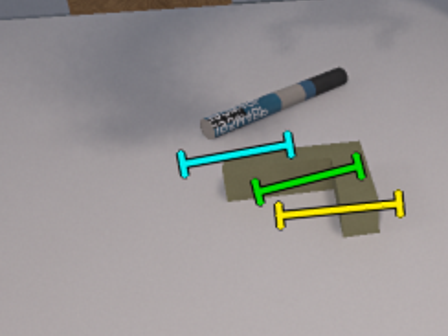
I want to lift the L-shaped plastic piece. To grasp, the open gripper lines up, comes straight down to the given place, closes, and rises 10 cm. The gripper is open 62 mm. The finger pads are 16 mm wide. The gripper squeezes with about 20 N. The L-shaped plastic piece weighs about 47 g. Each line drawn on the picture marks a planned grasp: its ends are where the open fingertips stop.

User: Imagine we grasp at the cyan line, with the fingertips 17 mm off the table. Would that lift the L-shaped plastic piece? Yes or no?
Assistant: No
